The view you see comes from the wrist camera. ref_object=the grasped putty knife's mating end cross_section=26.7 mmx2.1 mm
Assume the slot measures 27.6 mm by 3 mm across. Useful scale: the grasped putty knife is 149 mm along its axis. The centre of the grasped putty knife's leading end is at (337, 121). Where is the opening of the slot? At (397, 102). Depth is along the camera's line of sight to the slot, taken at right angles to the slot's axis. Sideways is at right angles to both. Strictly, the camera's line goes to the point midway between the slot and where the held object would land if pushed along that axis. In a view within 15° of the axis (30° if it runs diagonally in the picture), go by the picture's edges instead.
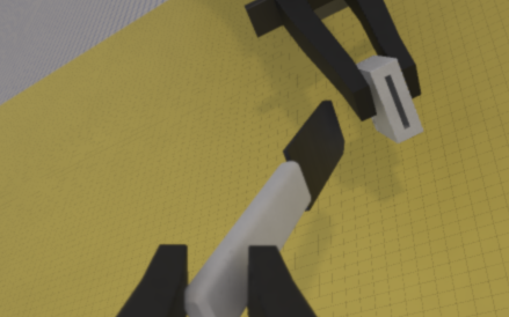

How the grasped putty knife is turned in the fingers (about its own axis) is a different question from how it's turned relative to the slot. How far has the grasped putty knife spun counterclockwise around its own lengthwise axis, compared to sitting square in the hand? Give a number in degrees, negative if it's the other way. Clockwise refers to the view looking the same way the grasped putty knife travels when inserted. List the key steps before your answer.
Across its tip, its midline runs from (330, 100) to (343, 141)
Square in the fingers, that would run from (340, 100) to (334, 141)
So it's rolled about 26° counterclockwise
Final answer: 26
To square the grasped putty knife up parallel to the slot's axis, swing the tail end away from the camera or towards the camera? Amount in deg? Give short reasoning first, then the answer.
Tip at (337, 121)
50 mm back along its center line: (306, 167)
If it were straight, that would be at (361, 139)
The difference has a component of 31.1 px towards the camera
At about 2.45 px/mm, that's 31.1 / 2.45 = 12.7 mm
Its tail end leans asin(12.7 / 50) = 15° that way, so its tip points away from the camera
Final answer: 15° away
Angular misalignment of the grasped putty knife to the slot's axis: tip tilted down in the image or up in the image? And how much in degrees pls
23° up
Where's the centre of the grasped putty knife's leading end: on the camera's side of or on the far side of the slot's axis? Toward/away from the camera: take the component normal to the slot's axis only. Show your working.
Tip at (337, 121), slot at (397, 102)
Gap along the axis ≈ 11.7 mm
Pushed straight in, it lands at (332, 117)
Its miss has a component of 48.7 px towards the camera
Scale that way ≈ 1.99 px/mm
Offset = 48.7 / 1.99 = 24.5 mm
Final answer: camera's side
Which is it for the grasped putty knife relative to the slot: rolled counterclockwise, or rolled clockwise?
clockwise
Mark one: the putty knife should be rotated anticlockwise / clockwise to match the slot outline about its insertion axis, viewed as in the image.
anticlockwise
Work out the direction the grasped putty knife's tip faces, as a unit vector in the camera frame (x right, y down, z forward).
[0.39, -0.54, 0.74]
